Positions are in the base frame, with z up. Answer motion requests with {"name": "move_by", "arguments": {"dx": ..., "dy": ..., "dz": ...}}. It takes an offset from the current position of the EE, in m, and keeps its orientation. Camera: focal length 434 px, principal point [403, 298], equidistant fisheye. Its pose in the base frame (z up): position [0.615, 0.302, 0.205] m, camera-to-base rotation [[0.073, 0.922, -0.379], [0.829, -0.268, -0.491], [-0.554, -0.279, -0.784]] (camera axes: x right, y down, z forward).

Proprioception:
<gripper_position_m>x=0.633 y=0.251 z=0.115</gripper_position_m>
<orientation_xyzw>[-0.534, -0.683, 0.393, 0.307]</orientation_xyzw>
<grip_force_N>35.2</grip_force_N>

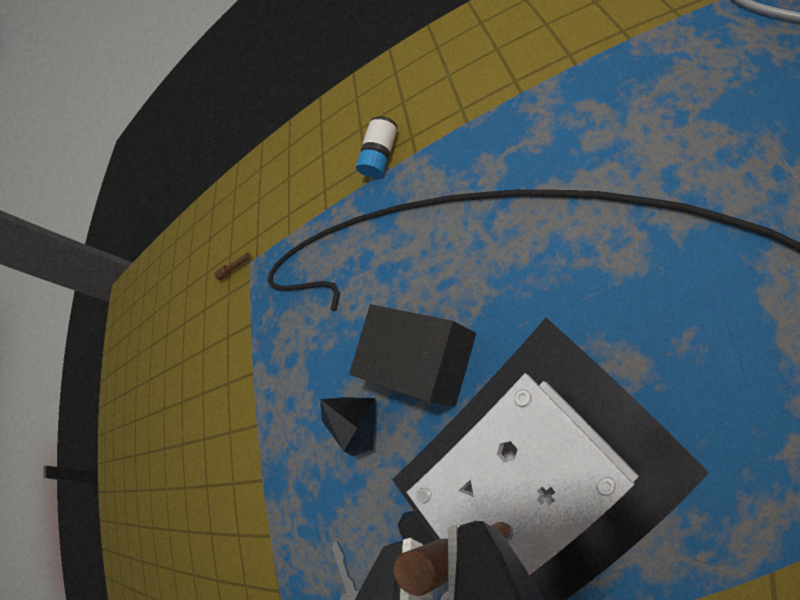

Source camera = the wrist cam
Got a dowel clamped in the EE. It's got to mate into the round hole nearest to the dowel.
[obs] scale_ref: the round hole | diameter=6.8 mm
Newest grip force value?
35.2 N
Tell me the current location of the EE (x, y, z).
x=0.633 y=0.251 z=0.115
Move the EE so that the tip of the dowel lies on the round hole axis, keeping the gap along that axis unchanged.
{"name": "move_by", "arguments": {"dx": 0.002, "dy": -0.002, "dz": 0.000}}
